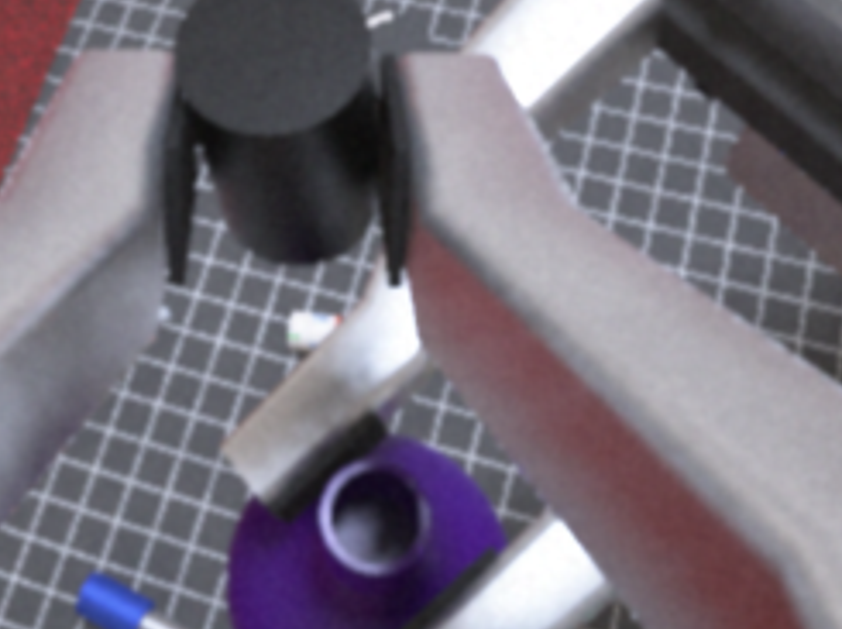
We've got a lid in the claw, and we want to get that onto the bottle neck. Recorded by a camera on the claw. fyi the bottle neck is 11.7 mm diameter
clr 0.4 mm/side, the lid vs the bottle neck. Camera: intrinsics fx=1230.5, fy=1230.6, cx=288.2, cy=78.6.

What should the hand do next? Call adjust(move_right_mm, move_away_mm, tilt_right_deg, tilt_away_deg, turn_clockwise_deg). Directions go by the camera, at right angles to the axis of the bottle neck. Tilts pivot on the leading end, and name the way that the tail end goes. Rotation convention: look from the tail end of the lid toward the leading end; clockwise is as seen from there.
adjust(6.9, -23.0, 3, 0, 0)
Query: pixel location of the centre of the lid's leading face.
[300, 192]
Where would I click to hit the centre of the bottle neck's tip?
[375, 515]
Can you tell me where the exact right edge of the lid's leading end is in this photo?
[381, 189]
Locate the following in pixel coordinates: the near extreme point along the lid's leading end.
[300, 268]
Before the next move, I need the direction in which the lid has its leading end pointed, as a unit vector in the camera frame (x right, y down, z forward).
[0.09, 0.51, 0.86]
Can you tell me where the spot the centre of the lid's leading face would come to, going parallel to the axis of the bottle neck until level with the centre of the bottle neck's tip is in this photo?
[308, 305]
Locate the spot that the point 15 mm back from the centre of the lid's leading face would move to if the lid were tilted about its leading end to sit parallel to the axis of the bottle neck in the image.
[294, 113]
